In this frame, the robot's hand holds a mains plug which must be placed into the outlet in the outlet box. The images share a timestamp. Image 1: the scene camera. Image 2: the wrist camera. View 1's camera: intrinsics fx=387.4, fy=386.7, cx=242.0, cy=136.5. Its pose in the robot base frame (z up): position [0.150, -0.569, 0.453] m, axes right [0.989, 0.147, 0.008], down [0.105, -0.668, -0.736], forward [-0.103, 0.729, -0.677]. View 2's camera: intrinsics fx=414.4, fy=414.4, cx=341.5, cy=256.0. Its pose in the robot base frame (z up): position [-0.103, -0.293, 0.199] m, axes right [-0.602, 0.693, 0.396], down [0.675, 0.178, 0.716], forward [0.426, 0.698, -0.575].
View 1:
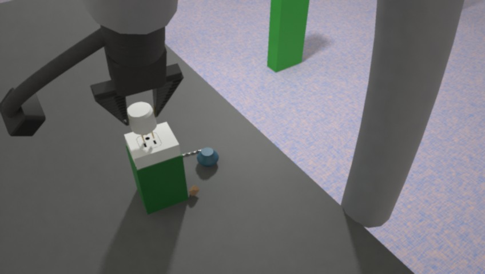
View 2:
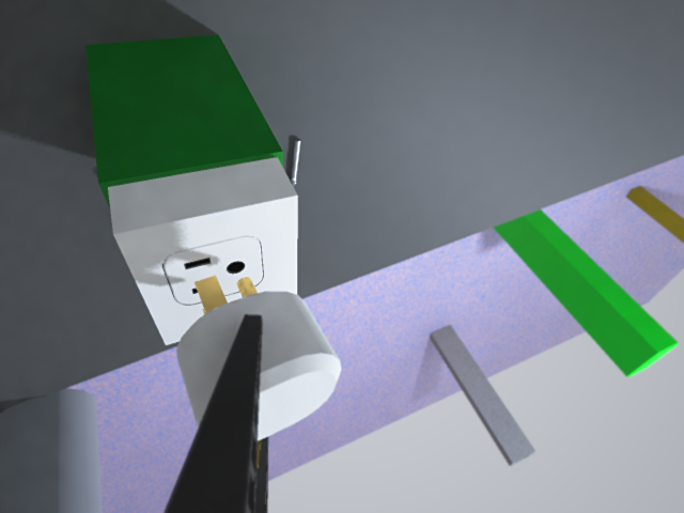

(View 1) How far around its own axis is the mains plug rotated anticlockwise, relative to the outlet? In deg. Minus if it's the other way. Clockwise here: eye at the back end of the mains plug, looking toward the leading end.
0
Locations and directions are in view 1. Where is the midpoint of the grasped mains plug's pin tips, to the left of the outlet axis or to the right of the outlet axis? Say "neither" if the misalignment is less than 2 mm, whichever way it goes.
neither
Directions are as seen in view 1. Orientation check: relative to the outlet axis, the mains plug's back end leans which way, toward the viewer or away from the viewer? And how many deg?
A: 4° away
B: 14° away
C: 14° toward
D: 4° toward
A
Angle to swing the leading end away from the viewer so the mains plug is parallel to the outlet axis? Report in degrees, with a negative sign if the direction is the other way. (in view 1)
4
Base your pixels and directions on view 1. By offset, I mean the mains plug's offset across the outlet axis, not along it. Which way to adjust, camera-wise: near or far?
Near.
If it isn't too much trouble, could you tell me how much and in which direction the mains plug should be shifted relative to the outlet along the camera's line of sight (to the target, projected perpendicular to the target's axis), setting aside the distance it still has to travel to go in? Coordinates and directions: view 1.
1 mm toward the camera
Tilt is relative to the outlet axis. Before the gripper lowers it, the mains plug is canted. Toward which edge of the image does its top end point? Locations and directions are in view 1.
Left
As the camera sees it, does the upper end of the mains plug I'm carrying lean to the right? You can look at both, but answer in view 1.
No
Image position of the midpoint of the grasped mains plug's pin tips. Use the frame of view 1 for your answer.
(147, 136)
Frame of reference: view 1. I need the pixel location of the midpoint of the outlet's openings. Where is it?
(148, 141)
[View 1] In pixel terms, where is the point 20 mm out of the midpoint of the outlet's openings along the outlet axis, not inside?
(146, 129)
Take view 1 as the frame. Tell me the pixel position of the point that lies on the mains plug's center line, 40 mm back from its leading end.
(139, 111)
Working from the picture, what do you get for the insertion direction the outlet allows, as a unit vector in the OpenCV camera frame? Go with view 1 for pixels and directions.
[-0.01, 0.74, 0.68]
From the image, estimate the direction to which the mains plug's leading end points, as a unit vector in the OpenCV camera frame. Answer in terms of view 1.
[0.09, 0.76, 0.64]
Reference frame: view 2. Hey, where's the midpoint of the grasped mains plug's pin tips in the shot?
(225, 287)
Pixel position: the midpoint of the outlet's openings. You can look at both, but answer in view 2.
(217, 272)
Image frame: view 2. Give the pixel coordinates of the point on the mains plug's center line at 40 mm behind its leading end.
(273, 396)
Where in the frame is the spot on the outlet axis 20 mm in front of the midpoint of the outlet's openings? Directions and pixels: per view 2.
(232, 322)
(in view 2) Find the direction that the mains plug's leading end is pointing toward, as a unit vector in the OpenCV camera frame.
[-0.48, -0.65, 0.60]
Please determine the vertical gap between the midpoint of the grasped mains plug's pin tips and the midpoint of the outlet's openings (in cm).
0.7 cm
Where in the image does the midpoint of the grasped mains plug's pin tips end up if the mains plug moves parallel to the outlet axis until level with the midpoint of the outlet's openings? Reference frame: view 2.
(220, 270)
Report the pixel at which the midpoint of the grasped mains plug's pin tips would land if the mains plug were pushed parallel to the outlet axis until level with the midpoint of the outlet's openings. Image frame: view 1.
(148, 140)
